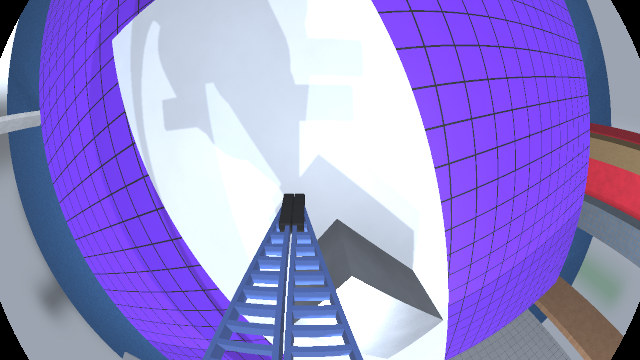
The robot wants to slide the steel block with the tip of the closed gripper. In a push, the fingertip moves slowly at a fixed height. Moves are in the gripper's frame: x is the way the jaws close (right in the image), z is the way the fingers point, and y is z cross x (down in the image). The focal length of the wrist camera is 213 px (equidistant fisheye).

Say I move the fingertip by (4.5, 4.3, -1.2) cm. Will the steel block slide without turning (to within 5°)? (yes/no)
no

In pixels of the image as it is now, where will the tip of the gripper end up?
(355, 251)

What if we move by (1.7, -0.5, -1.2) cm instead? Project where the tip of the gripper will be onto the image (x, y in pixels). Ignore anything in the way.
(319, 203)
